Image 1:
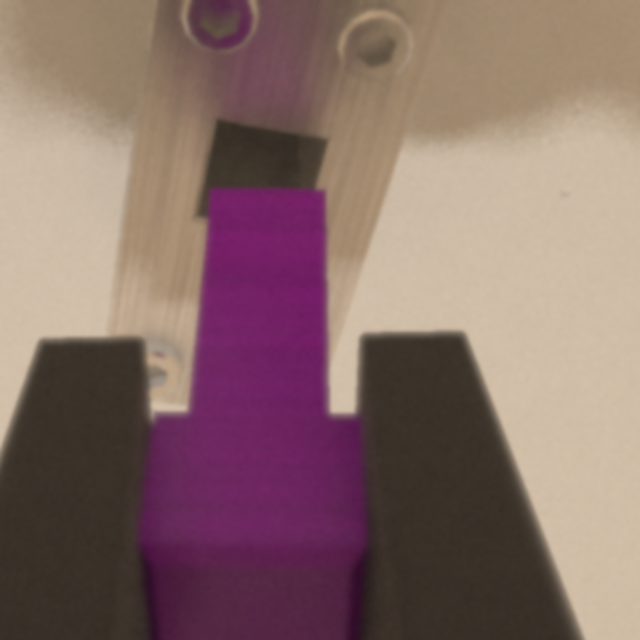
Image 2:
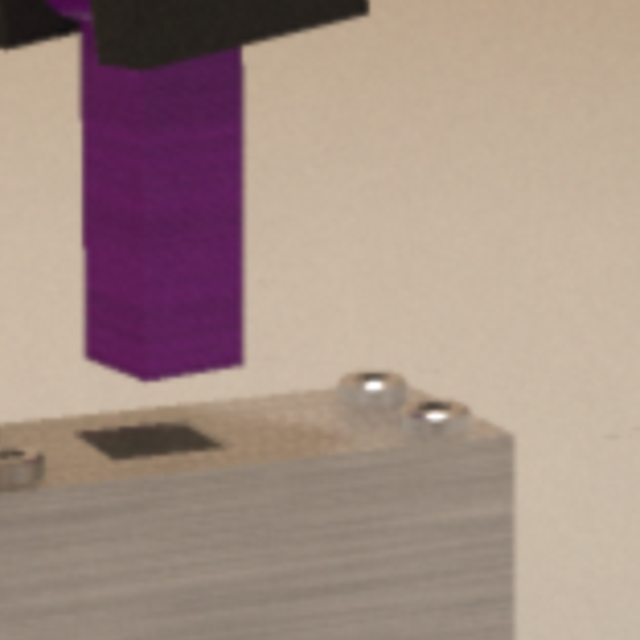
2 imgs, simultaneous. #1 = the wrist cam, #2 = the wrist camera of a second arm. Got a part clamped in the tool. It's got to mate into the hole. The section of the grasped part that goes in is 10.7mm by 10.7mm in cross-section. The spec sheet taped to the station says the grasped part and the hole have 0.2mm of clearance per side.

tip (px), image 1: (268, 237)
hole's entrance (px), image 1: (261, 181)
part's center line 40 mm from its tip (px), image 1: (255, 553)
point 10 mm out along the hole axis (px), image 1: (262, 240)
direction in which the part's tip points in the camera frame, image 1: [0.03, -0.72, 0.70]
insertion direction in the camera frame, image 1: [-0.01, -0.72, 0.69]
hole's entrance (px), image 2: (153, 439)
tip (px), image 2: (163, 362)
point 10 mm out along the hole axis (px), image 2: (150, 334)
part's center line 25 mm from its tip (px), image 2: (161, 95)
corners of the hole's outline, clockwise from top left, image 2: (78, 433), (188, 421), (230, 446), (117, 459)
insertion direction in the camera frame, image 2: [0.02, 0.98, 0.22]
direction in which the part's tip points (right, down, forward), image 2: [0.01, 0.97, 0.25]
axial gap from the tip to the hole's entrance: 7 mm
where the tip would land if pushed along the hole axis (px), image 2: (165, 435)
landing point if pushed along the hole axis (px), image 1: (267, 197)
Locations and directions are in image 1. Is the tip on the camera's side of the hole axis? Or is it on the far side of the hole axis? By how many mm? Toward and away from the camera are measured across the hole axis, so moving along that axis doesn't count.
far side, 2 mm
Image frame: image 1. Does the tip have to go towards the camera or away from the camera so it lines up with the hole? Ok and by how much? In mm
towards, 2 mm
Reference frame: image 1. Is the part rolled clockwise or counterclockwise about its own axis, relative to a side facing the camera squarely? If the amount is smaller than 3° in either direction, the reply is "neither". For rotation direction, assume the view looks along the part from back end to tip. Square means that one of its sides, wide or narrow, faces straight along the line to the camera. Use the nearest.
neither
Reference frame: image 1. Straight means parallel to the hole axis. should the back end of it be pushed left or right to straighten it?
right
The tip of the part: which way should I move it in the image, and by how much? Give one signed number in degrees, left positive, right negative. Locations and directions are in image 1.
2°
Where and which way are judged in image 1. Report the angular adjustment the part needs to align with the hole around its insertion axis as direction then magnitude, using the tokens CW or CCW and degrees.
CW 12
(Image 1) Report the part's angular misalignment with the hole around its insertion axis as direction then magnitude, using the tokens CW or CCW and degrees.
CCW 12
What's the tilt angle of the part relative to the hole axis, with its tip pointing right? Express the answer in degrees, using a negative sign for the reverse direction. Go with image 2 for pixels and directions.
-1
